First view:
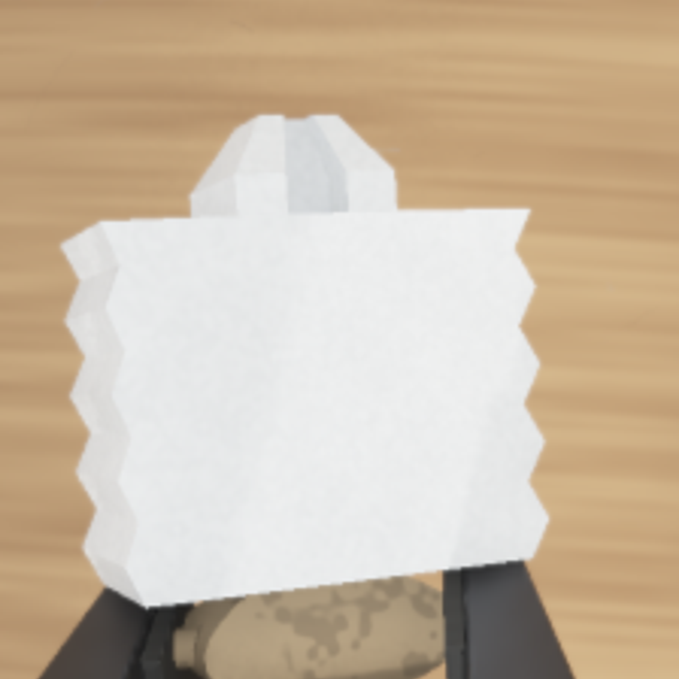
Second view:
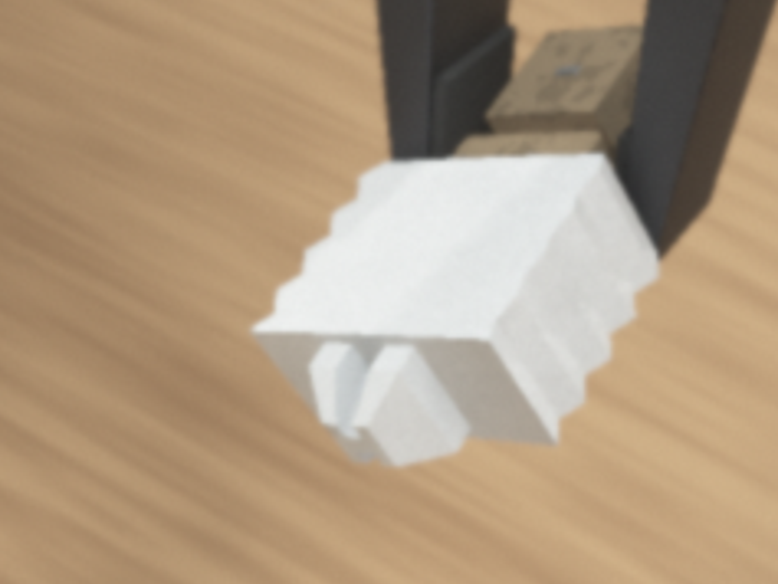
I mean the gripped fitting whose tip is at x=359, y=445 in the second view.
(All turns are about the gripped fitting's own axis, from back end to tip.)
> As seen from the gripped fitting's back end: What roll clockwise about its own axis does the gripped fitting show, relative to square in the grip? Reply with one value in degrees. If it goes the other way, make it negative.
25
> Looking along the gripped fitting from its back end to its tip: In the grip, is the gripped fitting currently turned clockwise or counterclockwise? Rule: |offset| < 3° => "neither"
clockwise
